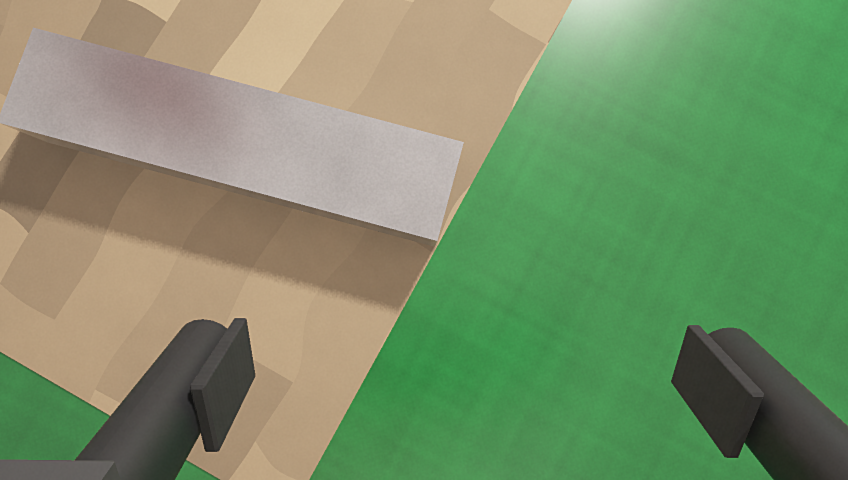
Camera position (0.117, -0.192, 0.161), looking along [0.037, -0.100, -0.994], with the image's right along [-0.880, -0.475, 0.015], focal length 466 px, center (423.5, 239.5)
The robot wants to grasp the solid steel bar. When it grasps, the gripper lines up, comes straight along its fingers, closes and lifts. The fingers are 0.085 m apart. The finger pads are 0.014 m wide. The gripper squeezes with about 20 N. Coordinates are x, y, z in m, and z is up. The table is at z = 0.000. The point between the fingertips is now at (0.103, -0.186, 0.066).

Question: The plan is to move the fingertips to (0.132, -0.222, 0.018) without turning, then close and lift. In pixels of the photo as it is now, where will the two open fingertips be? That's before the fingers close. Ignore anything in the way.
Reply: (285, 179) and (557, 185)

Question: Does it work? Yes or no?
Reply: No

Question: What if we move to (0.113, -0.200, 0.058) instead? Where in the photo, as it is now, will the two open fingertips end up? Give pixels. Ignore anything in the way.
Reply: (258, 263) and (643, 270)

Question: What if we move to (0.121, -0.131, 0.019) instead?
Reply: (158, 468) and (451, 471)

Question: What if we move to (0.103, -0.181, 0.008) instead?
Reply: (308, 338) and (571, 342)

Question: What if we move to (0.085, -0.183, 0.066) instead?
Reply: (324, 402) and (753, 408)

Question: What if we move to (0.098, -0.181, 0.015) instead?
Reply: (316, 348) and (591, 352)
